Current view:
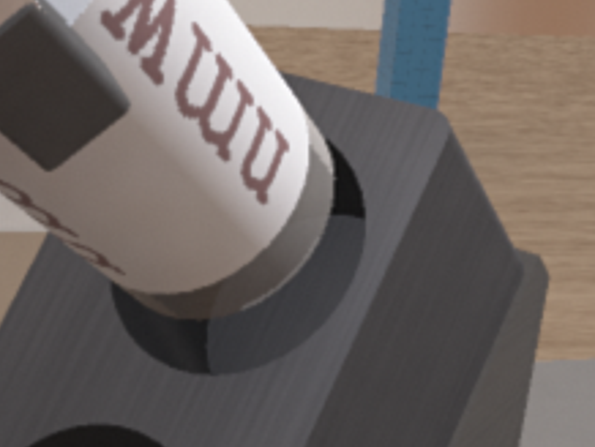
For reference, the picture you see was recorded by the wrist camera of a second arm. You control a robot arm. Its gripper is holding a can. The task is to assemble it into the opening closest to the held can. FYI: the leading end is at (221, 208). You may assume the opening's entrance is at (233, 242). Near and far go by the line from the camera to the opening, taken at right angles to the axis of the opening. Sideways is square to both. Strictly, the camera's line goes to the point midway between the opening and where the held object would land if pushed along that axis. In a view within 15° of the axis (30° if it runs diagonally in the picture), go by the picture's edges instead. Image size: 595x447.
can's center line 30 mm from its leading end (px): (140, 124)
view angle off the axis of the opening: 36°
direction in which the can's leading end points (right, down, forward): [0.34, 0.33, 0.88]
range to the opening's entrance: 22.9 cm
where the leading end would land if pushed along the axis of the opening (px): (245, 233)
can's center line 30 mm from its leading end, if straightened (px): (140, 124)
